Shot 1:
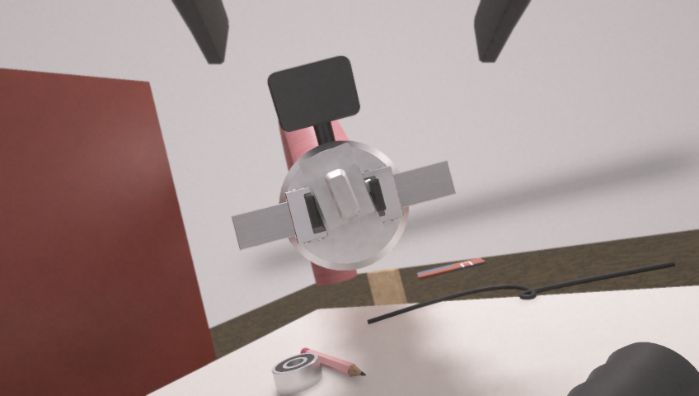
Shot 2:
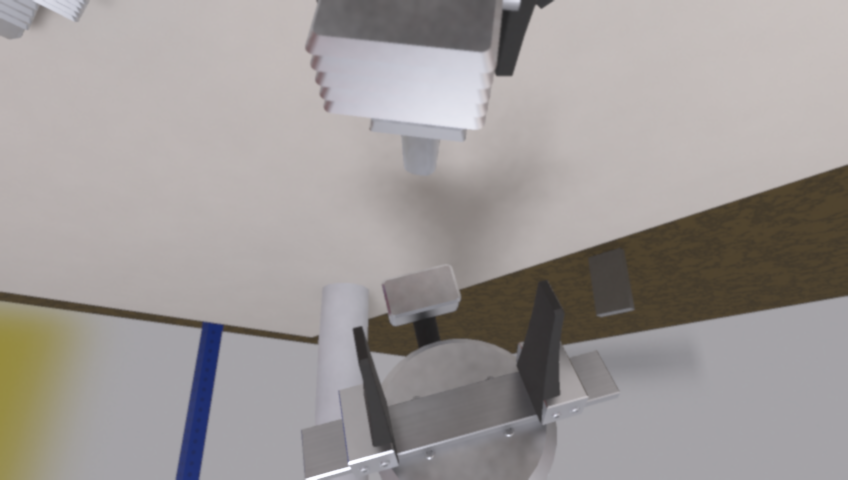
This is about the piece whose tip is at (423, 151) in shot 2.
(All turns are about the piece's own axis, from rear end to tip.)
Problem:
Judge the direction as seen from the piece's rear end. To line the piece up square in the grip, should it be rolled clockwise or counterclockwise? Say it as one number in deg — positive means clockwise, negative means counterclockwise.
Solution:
-8
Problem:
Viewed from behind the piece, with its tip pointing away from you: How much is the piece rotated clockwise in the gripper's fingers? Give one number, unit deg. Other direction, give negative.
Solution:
8
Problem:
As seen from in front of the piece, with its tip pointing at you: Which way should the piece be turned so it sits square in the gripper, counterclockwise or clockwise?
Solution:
clockwise
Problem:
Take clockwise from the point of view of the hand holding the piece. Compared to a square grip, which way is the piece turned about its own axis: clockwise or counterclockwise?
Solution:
clockwise
